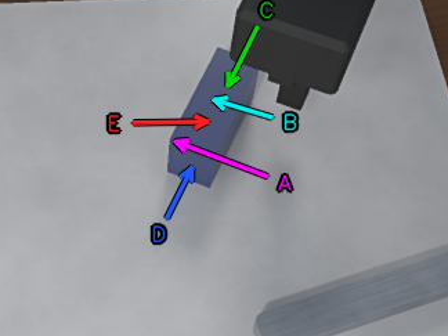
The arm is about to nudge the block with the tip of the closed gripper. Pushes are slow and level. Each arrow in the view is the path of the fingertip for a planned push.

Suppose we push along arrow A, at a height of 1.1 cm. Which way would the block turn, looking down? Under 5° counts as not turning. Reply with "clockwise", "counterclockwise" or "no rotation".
clockwise
